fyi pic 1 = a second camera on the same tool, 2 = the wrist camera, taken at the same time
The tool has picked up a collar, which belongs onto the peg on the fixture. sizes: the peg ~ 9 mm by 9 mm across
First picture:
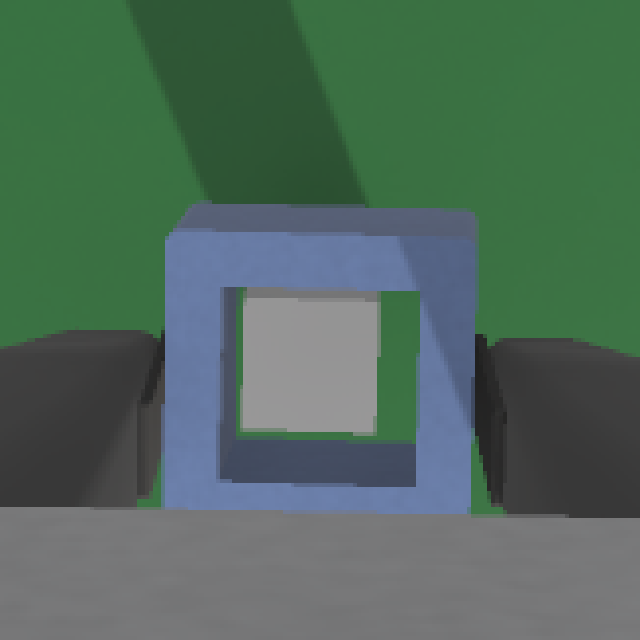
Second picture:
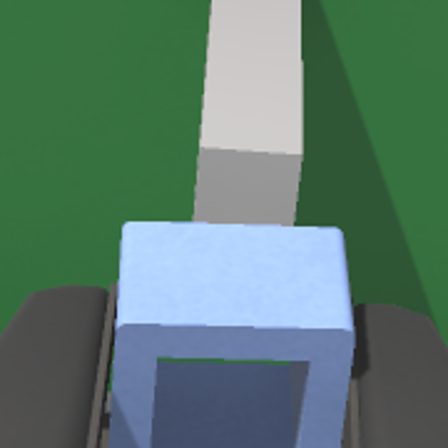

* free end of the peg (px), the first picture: (310, 366)
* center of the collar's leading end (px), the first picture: (328, 349)
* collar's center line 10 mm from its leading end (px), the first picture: (320, 379)
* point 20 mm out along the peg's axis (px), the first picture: (307, 433)
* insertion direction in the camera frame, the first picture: [0.02, -0.20, 0.98]
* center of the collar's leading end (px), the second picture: (226, 309)
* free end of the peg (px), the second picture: (246, 193)
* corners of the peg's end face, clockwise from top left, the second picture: (200, 147), (302, 154), (292, 237), (192, 230)
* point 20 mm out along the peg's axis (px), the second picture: (240, 347)
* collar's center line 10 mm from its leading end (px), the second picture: (227, 395)
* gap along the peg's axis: 11.4 mm
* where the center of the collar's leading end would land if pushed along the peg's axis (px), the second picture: (230, 224)
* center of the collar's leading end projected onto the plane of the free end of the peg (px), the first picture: (329, 315)

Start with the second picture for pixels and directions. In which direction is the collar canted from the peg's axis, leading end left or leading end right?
left

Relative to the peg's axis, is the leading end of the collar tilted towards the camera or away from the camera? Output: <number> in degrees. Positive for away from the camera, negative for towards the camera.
-1.0

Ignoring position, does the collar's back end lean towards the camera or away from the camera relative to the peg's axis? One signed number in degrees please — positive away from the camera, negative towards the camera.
1.0

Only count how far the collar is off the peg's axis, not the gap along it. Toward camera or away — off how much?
3.4 mm away from the camera.

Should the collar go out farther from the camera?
No

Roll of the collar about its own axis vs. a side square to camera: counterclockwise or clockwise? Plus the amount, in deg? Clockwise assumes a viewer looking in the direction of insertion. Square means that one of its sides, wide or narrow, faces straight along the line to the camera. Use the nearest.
clockwise, 5.2°
